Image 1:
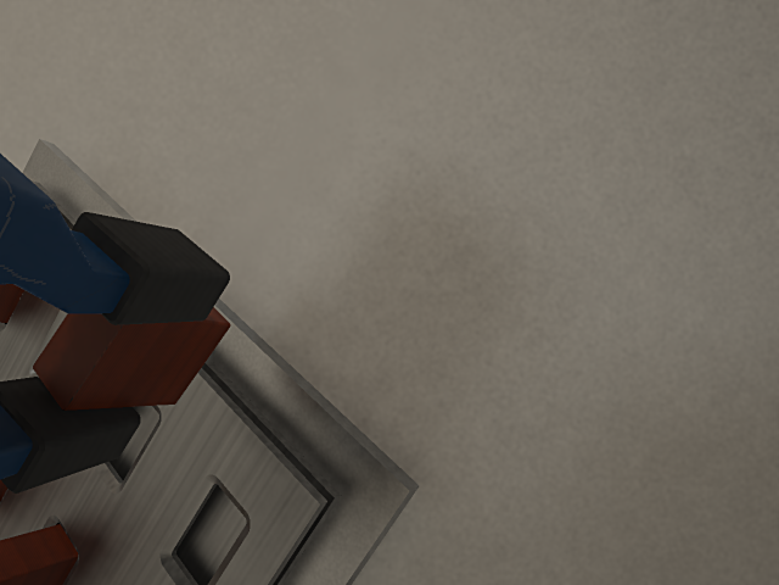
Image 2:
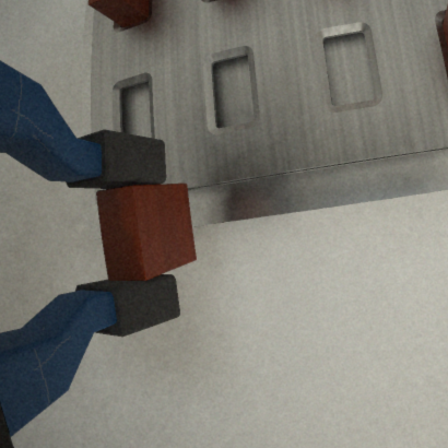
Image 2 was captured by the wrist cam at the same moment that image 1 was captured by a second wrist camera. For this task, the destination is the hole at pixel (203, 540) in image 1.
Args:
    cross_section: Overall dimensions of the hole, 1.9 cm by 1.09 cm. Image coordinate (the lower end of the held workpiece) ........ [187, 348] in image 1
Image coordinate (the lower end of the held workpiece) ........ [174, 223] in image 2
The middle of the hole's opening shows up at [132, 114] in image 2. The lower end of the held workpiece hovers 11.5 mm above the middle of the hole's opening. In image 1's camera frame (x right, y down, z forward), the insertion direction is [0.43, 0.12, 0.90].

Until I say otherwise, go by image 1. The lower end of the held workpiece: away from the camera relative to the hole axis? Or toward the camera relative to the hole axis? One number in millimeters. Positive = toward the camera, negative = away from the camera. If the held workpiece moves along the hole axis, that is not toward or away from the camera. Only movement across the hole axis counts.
13

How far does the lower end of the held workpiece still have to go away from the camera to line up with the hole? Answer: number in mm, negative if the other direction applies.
13

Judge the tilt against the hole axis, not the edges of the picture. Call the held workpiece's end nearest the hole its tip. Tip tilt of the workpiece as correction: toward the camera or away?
As correction, the tip should be tilted 5° toward the camera.

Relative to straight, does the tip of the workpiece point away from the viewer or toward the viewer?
away

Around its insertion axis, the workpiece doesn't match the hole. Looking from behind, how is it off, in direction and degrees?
Clockwise by 2°

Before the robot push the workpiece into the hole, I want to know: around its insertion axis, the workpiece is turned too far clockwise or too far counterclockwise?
Too far clockwise

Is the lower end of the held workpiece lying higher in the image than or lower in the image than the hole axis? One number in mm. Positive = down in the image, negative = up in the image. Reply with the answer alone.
-35

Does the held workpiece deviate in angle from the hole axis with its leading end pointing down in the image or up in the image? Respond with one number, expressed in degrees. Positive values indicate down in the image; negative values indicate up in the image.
1

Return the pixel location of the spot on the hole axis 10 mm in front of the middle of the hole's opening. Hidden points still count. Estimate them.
[160, 557]

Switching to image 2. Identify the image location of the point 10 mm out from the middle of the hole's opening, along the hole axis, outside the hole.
[111, 106]

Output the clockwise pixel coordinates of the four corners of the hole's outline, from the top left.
[117, 87], [146, 78], [149, 142], [119, 149]

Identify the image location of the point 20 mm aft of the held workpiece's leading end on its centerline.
[122, 234]

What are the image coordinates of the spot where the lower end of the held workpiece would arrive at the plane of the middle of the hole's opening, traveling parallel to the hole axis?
[195, 222]

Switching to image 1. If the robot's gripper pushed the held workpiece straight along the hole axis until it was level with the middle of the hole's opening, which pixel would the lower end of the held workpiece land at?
[232, 349]

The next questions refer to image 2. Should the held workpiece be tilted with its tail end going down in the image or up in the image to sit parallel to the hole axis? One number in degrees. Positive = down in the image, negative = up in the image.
-5

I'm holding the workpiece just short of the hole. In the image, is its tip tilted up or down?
Up
